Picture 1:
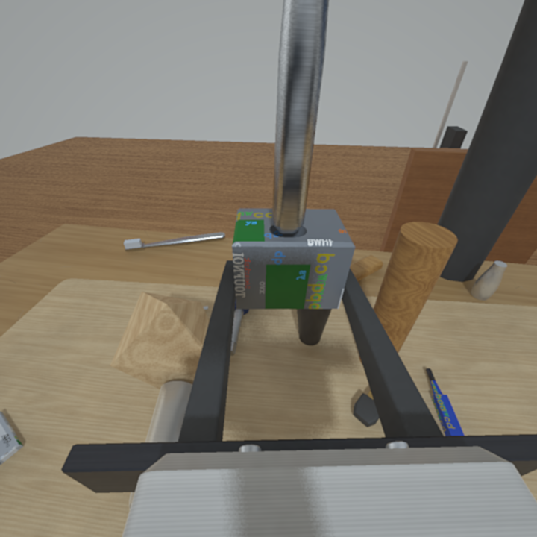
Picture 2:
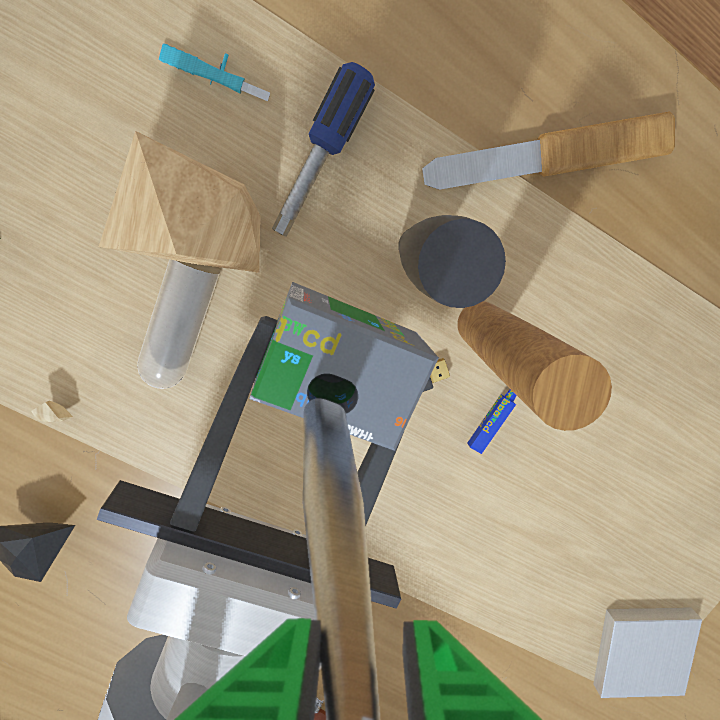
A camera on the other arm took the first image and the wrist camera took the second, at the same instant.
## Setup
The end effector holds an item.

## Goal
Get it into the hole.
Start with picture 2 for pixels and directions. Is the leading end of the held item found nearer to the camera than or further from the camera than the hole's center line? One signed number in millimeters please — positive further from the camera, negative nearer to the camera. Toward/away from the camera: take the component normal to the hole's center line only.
4.1
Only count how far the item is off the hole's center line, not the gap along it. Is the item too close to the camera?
No.
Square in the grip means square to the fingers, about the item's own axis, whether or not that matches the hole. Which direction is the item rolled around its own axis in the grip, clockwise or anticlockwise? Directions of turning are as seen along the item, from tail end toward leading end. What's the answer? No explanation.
Clockwise
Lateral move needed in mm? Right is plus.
3.2 mm
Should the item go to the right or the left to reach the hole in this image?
The right
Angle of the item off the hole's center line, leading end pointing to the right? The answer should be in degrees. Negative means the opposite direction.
0
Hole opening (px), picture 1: [288, 230]
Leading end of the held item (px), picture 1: [287, 230]
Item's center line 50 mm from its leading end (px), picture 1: [298, 92]
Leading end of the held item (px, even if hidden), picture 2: [324, 410]
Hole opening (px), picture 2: [332, 394]
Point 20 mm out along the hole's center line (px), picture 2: [335, 417]
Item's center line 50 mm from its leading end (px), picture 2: [331, 485]
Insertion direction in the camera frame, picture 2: [-0.09, -0.27, 0.96]
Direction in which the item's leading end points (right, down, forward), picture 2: [-0.10, -0.27, 0.96]
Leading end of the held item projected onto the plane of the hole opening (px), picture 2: [324, 407]
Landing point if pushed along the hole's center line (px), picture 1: [286, 235]
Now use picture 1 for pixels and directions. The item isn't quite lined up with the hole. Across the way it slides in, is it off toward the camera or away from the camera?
toward
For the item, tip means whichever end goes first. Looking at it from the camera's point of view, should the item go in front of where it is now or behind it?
behind
